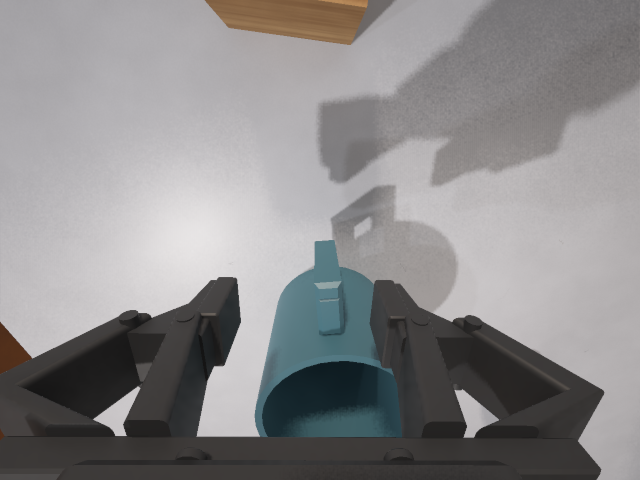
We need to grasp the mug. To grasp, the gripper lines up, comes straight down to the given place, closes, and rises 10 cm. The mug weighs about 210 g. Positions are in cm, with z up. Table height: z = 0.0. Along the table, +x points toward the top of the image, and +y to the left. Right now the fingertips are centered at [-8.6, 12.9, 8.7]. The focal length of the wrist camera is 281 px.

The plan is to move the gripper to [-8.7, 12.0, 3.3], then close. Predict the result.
It's held firmly, and lifts cleanly.

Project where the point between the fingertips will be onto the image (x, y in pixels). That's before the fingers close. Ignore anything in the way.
[326, 246]

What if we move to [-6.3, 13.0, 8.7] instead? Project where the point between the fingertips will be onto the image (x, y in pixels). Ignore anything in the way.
[304, 244]

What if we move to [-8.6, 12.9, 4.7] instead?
[308, 256]
